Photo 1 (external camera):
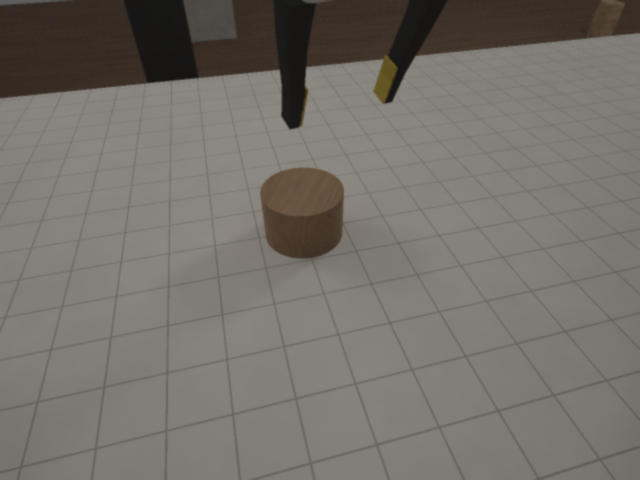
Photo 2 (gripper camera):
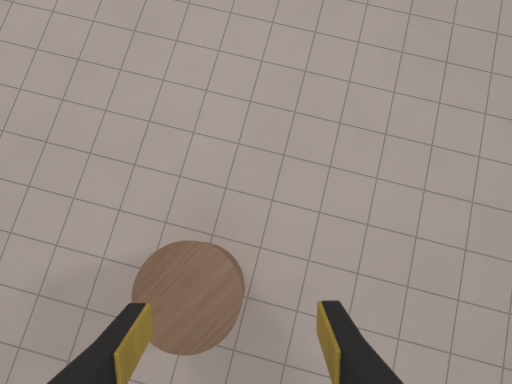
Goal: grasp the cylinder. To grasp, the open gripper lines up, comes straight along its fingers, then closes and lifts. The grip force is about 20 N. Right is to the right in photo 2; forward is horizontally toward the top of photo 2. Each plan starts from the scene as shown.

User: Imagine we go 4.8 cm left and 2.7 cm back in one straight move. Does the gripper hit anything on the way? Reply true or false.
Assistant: false

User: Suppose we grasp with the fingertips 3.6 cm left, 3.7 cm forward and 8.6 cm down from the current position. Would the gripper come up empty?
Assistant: Yes
